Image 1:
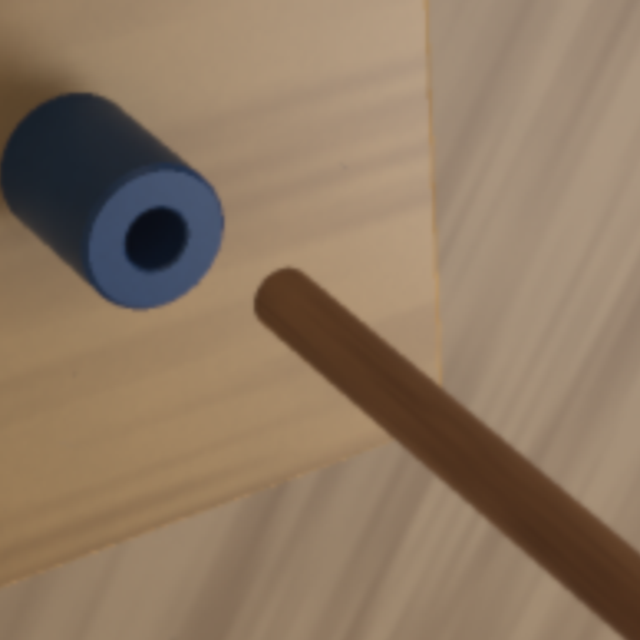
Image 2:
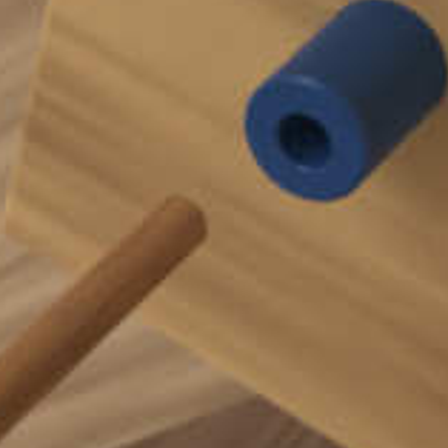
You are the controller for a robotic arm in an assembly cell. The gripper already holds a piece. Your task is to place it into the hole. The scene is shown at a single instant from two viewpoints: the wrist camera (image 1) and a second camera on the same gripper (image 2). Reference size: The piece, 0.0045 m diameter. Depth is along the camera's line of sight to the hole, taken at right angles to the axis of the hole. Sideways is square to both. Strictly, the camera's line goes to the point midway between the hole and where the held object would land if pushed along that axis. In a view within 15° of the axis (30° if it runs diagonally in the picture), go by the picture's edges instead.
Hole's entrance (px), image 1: (156, 240)
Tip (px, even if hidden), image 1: (278, 294)
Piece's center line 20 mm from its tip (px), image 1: (443, 434)
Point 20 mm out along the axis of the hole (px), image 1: (306, 371)
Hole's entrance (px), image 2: (302, 142)
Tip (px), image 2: (186, 217)
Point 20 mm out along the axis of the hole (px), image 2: (160, 282)
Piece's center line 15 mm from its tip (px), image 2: (73, 326)
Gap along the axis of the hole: 12 mm
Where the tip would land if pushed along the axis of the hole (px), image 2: (271, 135)
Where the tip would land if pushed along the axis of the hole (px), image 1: (188, 217)
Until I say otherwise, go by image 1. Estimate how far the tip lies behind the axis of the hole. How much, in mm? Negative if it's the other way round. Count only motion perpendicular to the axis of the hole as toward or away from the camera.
1
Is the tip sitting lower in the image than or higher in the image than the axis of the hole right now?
Higher
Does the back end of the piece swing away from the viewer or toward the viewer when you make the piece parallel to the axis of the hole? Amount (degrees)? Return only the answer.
0 deg
